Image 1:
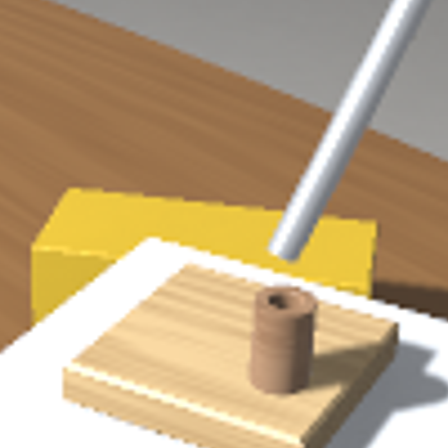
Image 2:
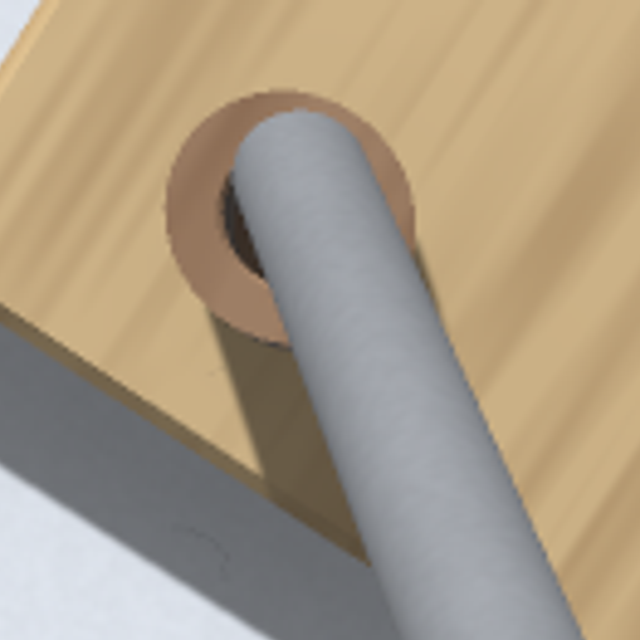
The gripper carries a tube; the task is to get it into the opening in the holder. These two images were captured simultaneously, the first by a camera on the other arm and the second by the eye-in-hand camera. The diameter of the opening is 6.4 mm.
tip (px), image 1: [281, 254]
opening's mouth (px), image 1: [285, 300]
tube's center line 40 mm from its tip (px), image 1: [382, 58]
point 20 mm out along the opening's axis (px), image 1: [293, 202]
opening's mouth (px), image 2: [291, 218]
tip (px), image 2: [301, 177]
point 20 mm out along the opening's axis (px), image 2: [278, 189]
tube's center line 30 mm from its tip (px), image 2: [421, 469]
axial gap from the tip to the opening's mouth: 9 mm
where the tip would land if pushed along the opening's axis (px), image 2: [306, 191]
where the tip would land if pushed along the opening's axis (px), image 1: [278, 298]
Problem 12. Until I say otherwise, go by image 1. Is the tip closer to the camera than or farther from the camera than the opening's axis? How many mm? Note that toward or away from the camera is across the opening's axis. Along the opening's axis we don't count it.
0 mm
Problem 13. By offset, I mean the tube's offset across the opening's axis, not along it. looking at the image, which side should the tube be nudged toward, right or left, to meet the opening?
right
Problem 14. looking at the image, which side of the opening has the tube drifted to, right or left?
left
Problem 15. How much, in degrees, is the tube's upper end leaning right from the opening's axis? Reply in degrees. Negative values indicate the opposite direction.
22
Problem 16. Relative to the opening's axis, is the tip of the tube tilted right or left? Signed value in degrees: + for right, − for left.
-22
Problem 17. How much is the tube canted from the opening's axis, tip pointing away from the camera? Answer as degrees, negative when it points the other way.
-15
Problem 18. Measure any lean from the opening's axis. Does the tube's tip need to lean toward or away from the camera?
It needs to lean away from the camera.
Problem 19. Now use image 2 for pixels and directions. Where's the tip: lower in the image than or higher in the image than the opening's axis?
higher
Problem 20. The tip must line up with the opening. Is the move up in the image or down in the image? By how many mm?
down, 1 mm
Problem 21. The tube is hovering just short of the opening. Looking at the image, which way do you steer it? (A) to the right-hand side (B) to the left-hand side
B
